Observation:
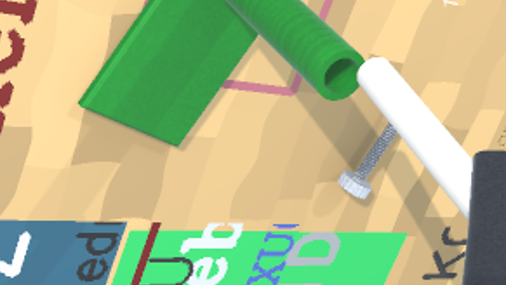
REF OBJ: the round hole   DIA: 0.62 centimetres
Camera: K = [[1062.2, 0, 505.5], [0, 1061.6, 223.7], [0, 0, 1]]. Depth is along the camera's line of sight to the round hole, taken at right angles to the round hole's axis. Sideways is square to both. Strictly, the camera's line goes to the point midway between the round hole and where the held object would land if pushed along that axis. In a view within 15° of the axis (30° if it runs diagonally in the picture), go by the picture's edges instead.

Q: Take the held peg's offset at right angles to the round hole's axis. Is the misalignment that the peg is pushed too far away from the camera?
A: Yes
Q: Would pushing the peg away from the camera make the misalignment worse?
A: Yes
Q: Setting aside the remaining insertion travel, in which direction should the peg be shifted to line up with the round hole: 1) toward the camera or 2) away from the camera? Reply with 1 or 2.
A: 1
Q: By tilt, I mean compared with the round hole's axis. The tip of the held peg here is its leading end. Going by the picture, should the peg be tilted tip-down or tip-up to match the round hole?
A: tip-down
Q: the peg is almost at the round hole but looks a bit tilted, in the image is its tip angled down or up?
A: its tip is angled up.
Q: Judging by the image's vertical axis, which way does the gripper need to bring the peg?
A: Down
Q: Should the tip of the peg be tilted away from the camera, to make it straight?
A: No
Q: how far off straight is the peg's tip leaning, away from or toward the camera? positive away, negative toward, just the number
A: +3°
